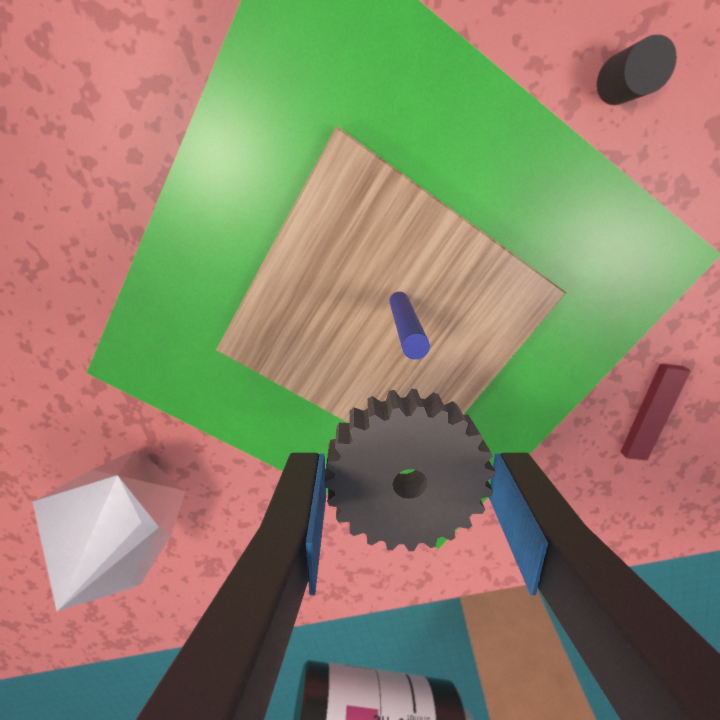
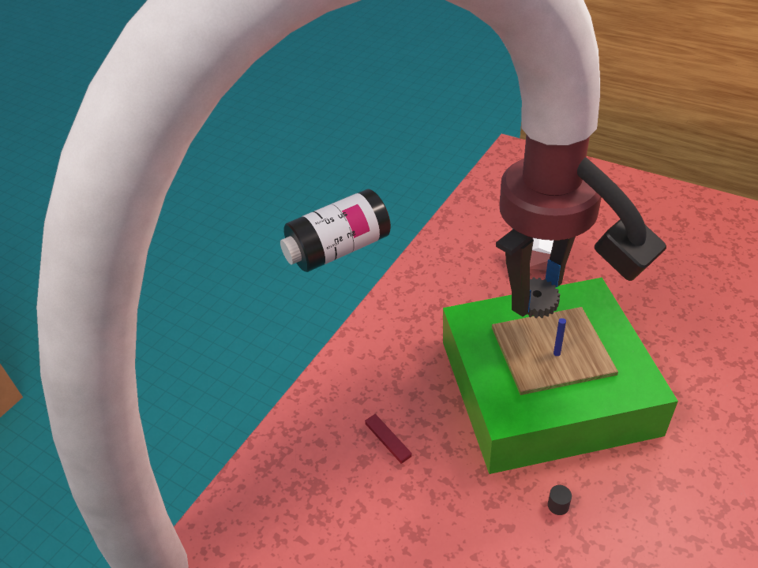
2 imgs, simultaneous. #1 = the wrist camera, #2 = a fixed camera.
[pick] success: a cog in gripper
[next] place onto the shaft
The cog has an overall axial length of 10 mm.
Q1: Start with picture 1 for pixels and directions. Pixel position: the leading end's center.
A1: (404, 460)

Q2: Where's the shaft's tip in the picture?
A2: (416, 346)

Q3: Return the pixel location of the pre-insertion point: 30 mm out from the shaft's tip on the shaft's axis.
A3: (438, 407)

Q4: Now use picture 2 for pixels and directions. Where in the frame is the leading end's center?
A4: (535, 301)

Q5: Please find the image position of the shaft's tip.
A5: (562, 320)

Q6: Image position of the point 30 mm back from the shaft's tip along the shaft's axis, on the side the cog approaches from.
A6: (566, 297)

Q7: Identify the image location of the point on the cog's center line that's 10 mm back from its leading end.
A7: (537, 293)

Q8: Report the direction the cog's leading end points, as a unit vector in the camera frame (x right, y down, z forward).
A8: [0.04, 0.67, 0.74]

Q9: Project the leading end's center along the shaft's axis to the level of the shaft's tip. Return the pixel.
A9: (535, 302)

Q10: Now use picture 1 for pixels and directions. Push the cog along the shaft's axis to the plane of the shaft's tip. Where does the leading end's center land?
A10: (403, 454)

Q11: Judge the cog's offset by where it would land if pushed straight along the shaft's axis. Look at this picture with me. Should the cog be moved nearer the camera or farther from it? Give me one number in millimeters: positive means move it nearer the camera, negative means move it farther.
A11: +30 mm

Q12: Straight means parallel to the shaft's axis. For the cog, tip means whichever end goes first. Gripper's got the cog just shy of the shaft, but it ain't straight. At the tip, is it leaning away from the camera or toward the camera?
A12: Away

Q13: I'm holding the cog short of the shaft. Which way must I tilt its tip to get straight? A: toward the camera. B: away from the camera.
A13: A

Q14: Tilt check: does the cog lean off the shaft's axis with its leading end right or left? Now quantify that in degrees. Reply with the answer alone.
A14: Left, 2°

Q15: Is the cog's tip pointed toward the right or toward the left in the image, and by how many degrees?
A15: Toward the left, 2°
